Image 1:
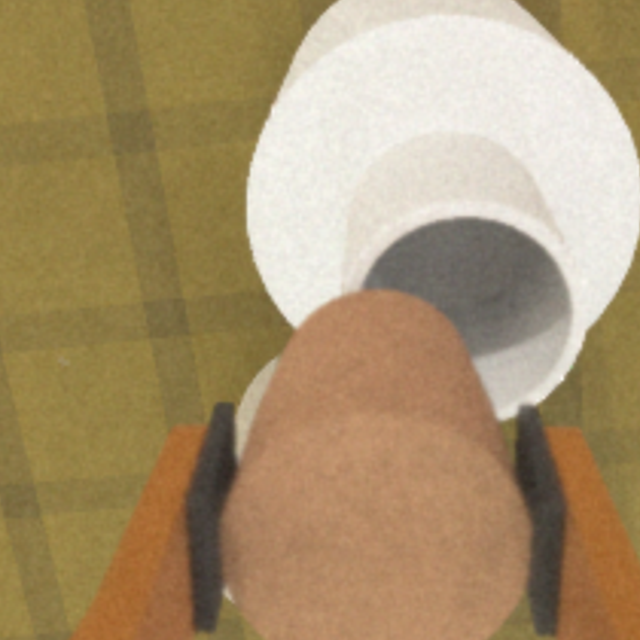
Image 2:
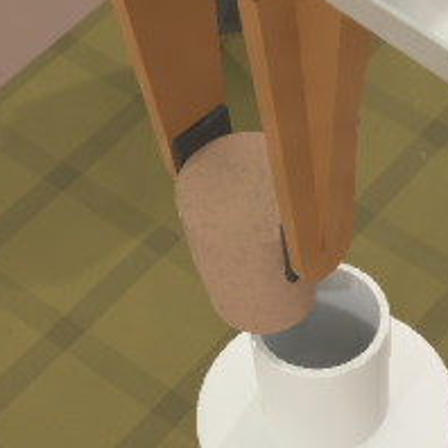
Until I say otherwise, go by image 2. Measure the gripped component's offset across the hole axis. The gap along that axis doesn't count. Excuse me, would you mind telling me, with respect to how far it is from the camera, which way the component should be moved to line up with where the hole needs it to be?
Nearer the camera
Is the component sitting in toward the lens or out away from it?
out
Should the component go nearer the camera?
Yes
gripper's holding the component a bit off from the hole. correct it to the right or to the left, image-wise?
to the right
